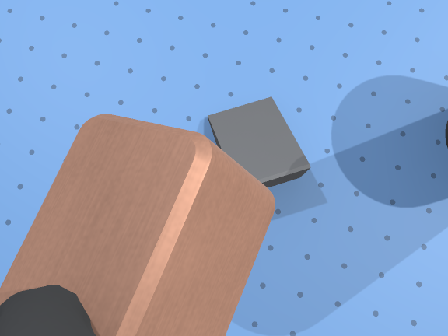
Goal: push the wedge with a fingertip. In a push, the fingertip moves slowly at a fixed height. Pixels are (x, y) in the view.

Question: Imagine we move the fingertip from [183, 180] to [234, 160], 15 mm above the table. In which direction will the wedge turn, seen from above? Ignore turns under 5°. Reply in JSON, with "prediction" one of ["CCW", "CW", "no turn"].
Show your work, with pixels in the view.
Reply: In the view, it goes mostly right.
The center of mass is at [258, 153].
The push's line passes through the center of mass.
Pushing right, through the center of mass, slides it with almost no turn.
Answer: {"prediction": "no turn"}
